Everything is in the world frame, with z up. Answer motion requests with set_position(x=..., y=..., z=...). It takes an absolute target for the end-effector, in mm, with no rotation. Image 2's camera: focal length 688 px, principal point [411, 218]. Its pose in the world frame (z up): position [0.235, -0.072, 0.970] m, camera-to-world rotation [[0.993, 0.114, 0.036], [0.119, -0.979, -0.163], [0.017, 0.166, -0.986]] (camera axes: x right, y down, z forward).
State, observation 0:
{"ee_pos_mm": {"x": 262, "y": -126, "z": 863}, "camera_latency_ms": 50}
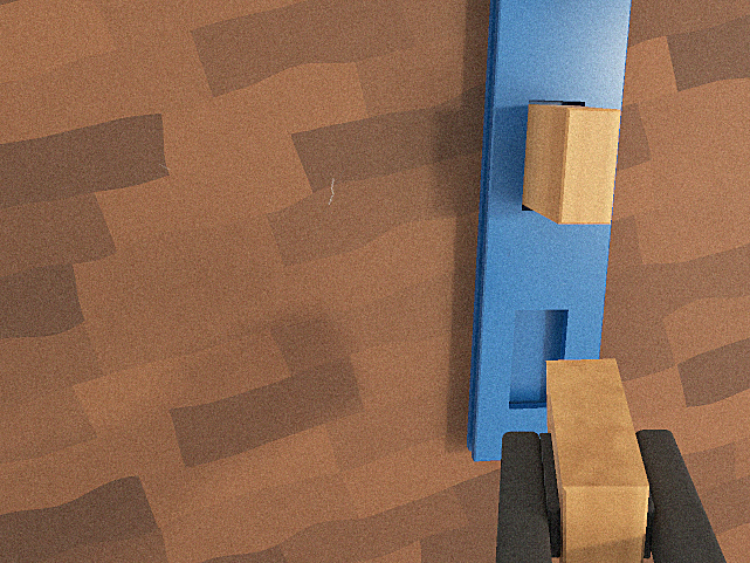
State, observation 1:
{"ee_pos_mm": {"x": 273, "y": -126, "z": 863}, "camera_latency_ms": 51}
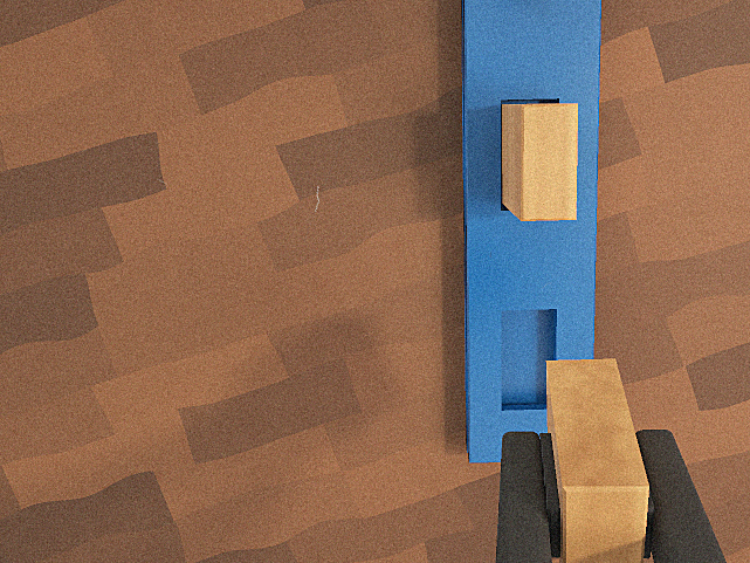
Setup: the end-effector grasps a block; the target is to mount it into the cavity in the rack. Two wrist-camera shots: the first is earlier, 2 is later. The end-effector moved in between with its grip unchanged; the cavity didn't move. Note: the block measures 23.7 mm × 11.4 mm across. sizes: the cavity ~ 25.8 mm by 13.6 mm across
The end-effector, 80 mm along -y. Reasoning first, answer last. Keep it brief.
Now at {"x": 273, "y": -126, "z": 863}
Move by {"x": 0, "y": -80, "z": 0}
x: 273 + 0 = 273
y: -126 - 80 = -206
z: 863 + 0 = 863
Answer: set_position(x=273, y=-206, z=863)

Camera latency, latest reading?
51 ms

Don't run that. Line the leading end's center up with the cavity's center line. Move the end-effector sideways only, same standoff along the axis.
set_position(x=274, y=-135, z=863)

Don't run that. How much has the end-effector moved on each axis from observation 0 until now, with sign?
{"x": 11, "y": 0, "z": 0}
